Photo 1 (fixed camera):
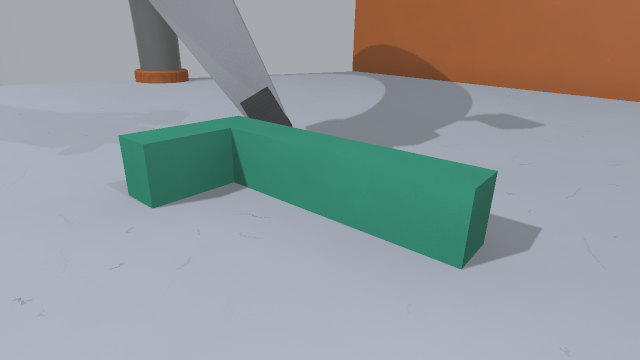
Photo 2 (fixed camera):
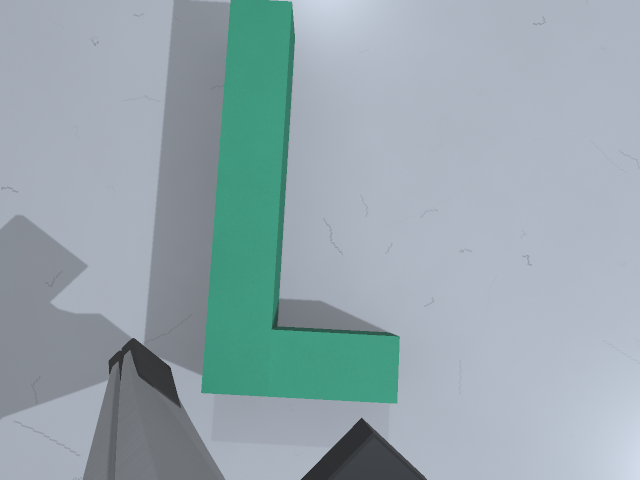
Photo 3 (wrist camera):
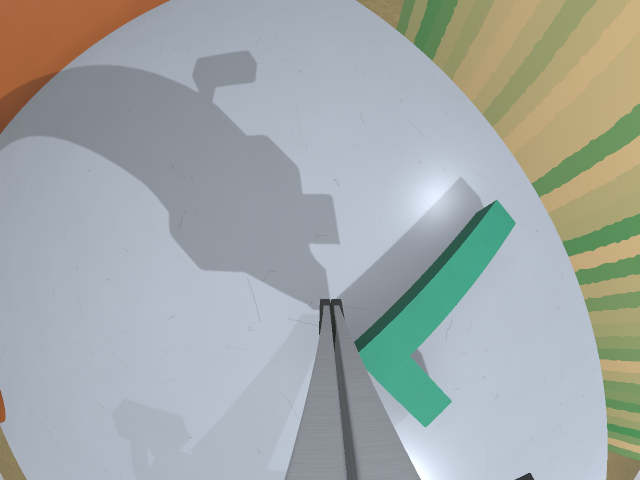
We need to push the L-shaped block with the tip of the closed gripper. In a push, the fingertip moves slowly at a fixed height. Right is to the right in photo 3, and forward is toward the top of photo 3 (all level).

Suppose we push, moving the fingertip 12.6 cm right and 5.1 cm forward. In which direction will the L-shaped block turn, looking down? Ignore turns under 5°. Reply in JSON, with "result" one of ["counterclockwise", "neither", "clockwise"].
{"result": "clockwise"}

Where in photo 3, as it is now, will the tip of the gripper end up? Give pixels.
[492, 235]

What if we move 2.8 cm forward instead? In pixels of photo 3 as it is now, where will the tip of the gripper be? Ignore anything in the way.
[329, 268]
